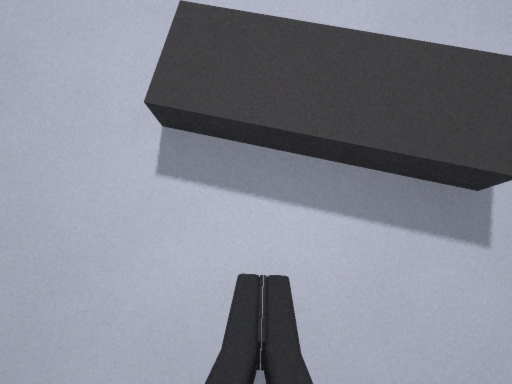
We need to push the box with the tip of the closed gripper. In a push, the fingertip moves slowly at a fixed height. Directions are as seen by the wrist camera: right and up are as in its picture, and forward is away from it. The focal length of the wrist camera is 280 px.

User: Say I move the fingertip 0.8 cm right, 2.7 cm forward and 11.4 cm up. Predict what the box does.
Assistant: It slides, and turns clockwise by about 40° (seen from above).

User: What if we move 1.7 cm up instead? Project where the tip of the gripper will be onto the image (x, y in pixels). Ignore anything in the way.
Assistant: (262, 245)

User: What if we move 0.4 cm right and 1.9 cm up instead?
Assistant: (273, 241)

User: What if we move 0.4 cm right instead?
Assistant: (274, 289)
